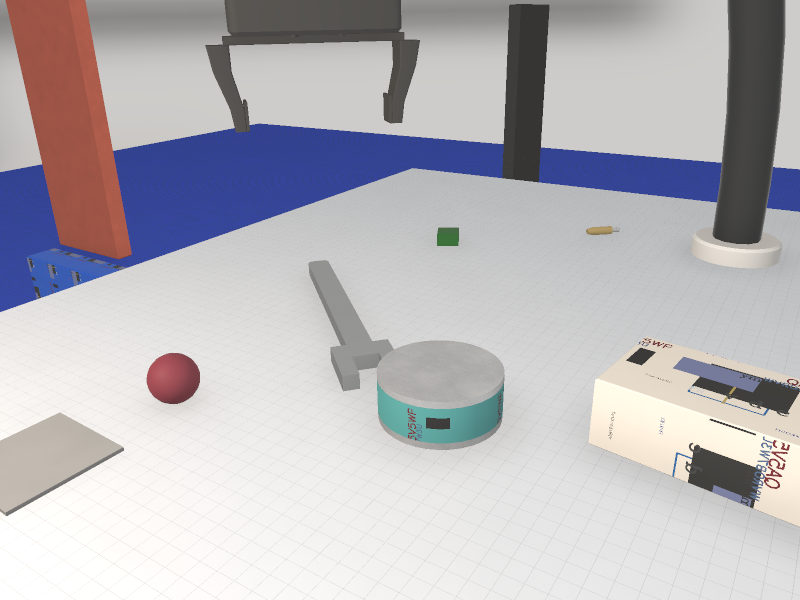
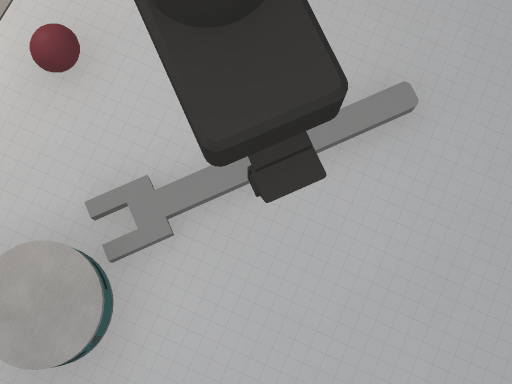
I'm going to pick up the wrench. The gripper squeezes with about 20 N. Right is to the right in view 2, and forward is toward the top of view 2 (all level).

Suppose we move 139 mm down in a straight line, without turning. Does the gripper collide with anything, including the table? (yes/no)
no
